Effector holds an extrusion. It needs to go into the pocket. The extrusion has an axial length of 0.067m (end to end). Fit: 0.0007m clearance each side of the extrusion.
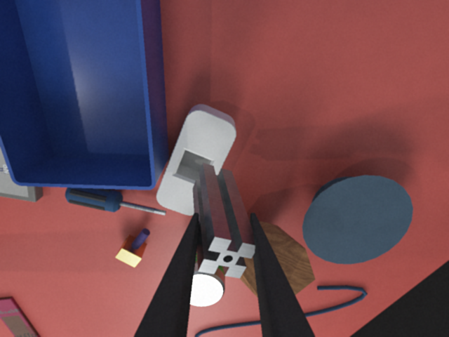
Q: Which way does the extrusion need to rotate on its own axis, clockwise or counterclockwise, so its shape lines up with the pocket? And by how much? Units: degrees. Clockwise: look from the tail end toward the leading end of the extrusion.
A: 2° clockwise
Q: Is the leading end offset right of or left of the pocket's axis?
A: Right
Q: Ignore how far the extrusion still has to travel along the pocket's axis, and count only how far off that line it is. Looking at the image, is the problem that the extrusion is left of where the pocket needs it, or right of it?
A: It's right of it.
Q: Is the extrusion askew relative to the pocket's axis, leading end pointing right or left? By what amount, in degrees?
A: 9° left
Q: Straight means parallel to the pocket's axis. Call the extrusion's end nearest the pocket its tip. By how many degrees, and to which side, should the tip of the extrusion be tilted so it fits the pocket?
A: 9° to the right
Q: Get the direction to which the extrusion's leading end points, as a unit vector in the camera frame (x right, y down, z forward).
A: [-0.14, -0.46, 0.87]
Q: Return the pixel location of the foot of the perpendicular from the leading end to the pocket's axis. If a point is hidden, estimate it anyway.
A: x=188, y=187
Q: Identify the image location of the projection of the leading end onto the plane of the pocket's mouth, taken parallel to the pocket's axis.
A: x=213, y=161
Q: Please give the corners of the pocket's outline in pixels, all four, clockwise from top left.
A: x=184, y=150, x=211, y=161, x=200, y=184, x=175, y=174
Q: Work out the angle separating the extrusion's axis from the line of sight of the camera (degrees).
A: 31
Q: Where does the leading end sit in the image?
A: x=212, y=179
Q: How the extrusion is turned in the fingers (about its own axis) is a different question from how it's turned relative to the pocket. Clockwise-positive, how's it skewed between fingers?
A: +22°
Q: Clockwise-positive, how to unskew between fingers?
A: -22°
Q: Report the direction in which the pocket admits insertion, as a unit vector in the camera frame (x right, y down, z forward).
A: [0.00, -0.42, 0.91]
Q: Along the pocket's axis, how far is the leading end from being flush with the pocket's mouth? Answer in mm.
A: 30 mm
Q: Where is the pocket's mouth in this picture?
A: x=193, y=167
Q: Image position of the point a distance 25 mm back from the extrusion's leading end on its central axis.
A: x=216, y=201
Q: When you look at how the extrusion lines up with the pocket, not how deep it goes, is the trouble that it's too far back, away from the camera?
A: No
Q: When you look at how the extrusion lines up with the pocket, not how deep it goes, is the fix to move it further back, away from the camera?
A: Yes
